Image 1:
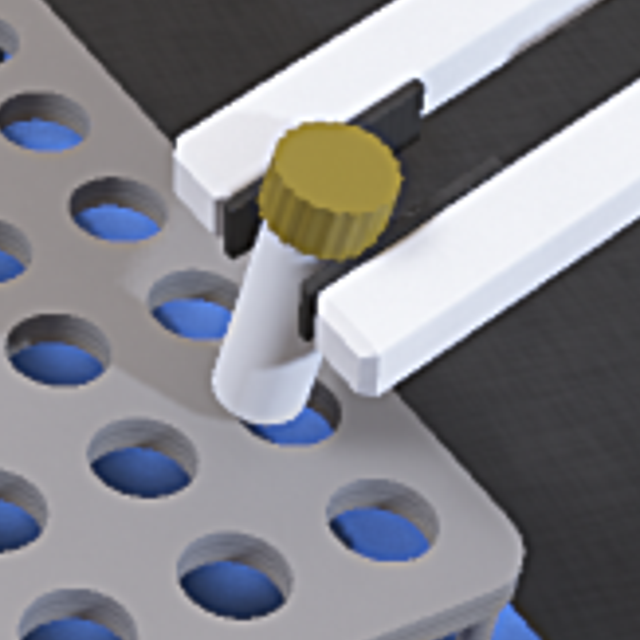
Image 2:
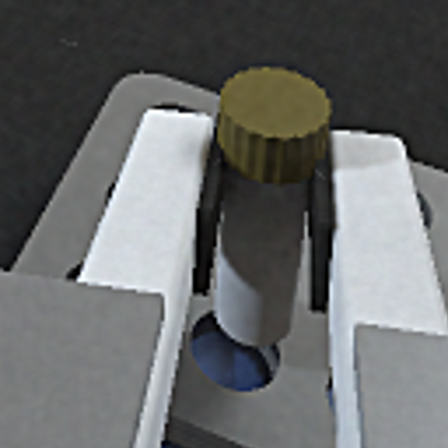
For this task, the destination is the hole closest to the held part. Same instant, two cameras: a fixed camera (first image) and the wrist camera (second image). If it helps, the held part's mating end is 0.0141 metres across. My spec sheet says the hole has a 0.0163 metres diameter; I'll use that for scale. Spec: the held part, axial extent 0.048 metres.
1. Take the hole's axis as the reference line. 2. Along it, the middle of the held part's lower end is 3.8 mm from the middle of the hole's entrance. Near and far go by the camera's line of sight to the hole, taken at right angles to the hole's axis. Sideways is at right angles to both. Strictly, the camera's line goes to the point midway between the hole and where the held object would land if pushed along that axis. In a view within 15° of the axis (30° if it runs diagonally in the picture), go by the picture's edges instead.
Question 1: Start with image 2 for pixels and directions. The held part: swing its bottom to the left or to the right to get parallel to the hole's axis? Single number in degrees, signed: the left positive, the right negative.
8.1
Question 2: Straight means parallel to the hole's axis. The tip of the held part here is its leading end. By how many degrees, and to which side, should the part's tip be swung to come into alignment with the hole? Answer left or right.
8.1 degrees, left
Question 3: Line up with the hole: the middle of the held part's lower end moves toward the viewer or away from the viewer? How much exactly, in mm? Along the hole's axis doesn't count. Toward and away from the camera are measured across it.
4.8 mm toward
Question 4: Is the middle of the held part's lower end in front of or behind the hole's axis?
behind
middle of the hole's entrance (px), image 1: (287, 407)
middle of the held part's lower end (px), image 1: (258, 391)
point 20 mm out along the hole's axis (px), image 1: (306, 307)
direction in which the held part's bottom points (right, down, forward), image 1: [-0.17, 0.67, 0.72]
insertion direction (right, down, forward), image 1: [-0.09, 0.76, 0.65]
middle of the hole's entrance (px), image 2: (234, 348)
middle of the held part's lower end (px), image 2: (253, 316)
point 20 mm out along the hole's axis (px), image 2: (259, 270)
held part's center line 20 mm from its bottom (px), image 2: (261, 233)
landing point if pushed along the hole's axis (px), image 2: (249, 330)
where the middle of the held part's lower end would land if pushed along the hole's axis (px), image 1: (254, 409)
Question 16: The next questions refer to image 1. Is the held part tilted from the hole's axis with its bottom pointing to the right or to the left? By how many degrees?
5.9° left
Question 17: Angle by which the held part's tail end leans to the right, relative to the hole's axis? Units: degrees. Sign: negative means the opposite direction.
5.9
